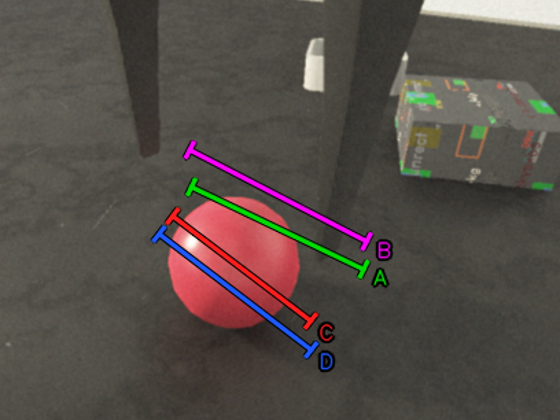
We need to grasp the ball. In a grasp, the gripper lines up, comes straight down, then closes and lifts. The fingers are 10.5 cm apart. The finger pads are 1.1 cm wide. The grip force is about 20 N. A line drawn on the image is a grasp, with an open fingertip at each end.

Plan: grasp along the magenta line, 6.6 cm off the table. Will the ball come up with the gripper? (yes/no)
no
